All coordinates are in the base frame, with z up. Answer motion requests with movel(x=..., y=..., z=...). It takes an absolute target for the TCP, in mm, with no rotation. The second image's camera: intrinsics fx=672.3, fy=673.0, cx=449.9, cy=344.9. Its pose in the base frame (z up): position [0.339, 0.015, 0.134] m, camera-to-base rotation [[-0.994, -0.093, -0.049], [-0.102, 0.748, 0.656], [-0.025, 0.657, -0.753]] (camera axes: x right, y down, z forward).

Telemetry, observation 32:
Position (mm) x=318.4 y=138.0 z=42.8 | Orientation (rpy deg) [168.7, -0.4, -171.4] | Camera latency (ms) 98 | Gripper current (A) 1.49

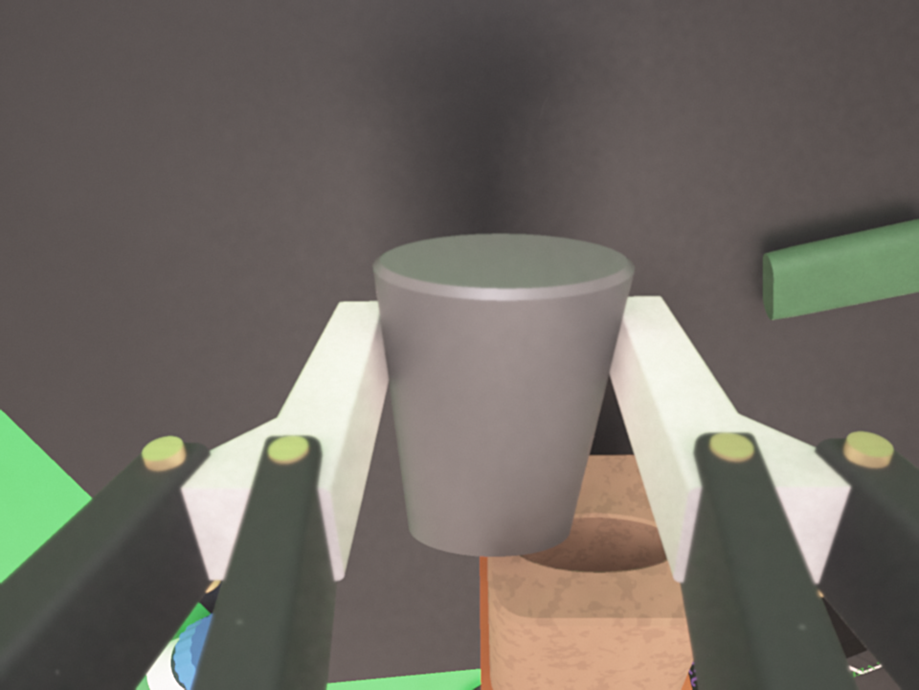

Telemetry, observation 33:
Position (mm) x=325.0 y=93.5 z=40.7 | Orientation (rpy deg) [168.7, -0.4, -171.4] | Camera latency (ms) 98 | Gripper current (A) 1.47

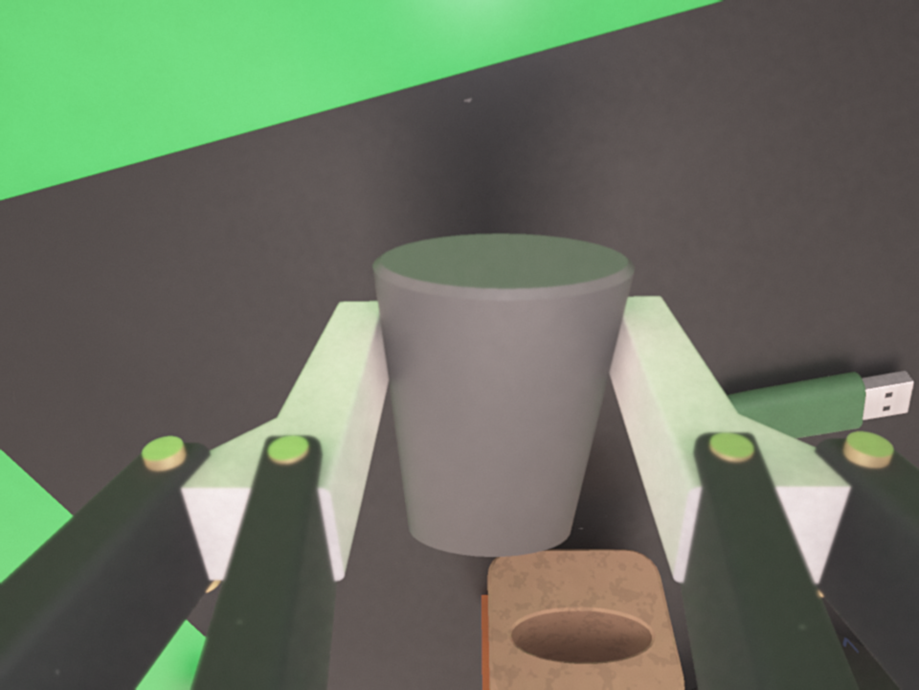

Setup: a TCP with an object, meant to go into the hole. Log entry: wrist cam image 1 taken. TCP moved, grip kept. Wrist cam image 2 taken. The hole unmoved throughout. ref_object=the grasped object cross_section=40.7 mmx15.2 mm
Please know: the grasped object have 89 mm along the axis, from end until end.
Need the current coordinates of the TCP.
x=325.0 y=93.5 z=40.7
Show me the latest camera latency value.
98 ms
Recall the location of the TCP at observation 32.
x=318.4 y=138.0 z=42.8
